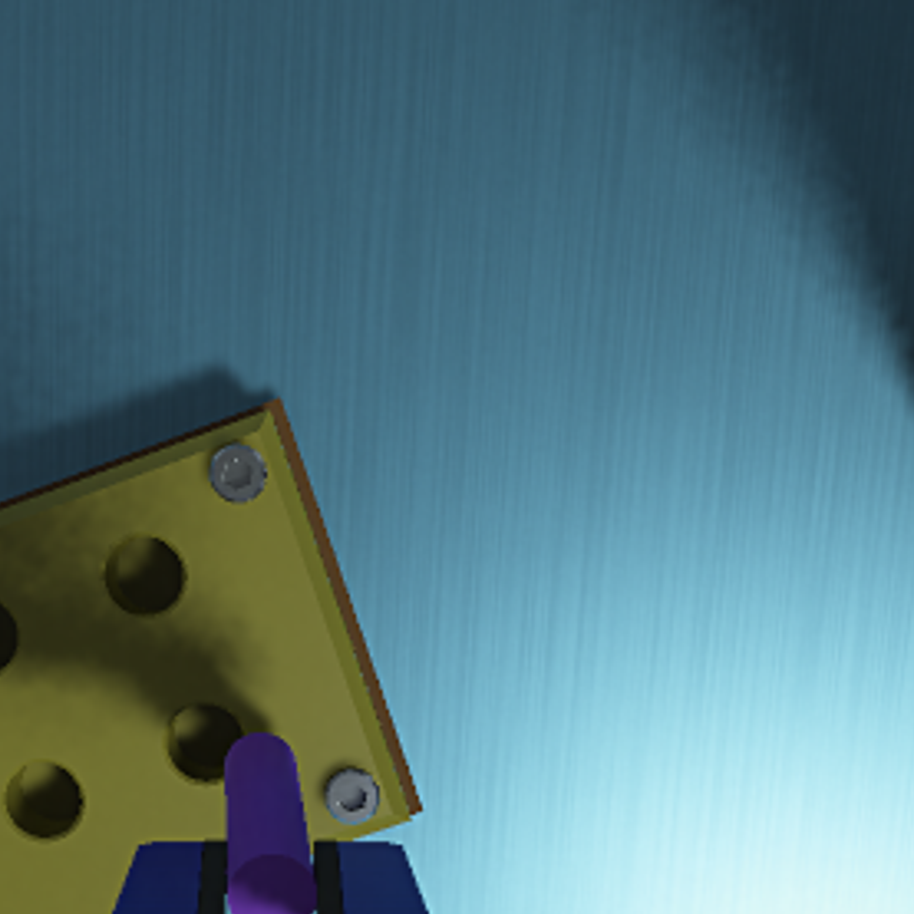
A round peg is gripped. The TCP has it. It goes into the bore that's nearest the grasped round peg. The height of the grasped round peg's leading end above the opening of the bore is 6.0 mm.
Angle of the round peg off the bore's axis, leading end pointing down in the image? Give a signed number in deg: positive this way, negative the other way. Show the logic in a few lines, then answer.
Leading end at (260, 766)
30 mm back along its center line: (269, 863)
If it were straight, that would be at (246, 818)
The difference has a component of 44.9 px down in the image
At about 10.51 px/mm, that's 44.9 / 10.51 = 4.3 mm
Its tail end leans asin(4.3 / 30) = 8° that way, so its leading end points up in the image
So: -8

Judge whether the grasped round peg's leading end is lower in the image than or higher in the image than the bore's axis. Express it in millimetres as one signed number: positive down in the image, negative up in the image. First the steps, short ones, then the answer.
Leading end at (260, 766), bore at (205, 743)
Gap along the axis ≈ 6.0 mm
Pushed straight in, it lands at (262, 758)
Its miss has a component of 14.6 px down in the image
Scale that way ≈ 8.6 px/mm
Offset = 14.6 / 8.6 = 1.7 mm
So: 1.7

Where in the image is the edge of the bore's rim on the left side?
(166, 743)

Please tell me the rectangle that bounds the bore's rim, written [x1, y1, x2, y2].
[166, 704, 244, 782]

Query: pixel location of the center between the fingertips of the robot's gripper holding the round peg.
(270, 857)

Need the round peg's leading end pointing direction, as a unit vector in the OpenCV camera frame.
[-0.03, -0.34, 0.94]

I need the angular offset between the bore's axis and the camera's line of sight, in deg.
9

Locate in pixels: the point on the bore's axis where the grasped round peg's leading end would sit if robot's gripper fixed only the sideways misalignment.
(201, 751)
